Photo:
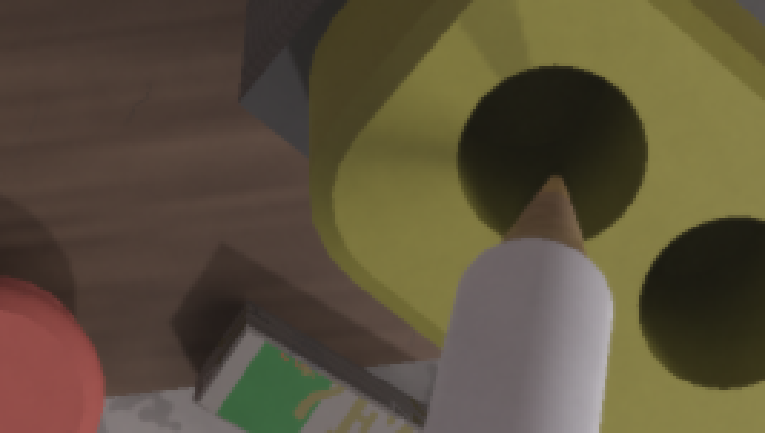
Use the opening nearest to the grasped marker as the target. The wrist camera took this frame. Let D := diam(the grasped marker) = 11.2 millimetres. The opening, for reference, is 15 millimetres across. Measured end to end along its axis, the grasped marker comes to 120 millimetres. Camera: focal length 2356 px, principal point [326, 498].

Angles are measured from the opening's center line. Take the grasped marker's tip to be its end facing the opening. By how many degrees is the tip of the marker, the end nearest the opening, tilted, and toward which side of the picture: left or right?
12° to the right
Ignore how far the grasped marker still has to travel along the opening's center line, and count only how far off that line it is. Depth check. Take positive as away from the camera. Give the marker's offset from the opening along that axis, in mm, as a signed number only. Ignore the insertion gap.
+0.9
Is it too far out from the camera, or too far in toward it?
Too far out from the camera, 0.9 mm.
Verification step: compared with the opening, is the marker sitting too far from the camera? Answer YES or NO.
YES
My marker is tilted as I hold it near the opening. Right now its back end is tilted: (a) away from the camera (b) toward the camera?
a
